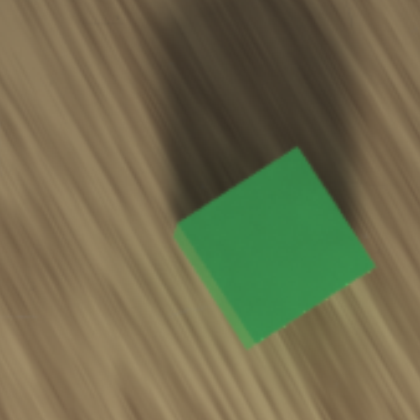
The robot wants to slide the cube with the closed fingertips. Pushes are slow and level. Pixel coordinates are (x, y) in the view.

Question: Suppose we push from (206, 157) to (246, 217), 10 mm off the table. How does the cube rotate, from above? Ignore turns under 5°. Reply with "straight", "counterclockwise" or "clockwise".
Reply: straight
